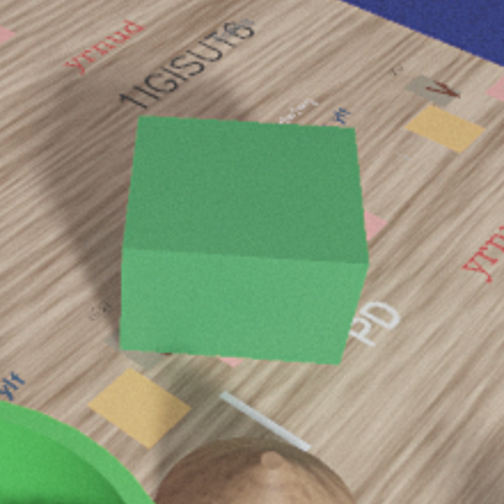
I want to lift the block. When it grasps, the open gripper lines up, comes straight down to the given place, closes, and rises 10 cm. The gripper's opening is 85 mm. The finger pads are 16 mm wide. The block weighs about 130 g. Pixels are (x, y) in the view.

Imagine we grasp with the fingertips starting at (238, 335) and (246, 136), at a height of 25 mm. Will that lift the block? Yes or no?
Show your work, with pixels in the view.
Way in: clear.
The fingers overlap it by 14 mm from their tips.
Width at the pads: 57 mm
Once gripped, the pads press on it head-on.
Weight: about 130 g
Center of mass: (237, 238), 1 mm horizontally from the middle of where it's gripped
The pads can hold that.
Answer: Yes
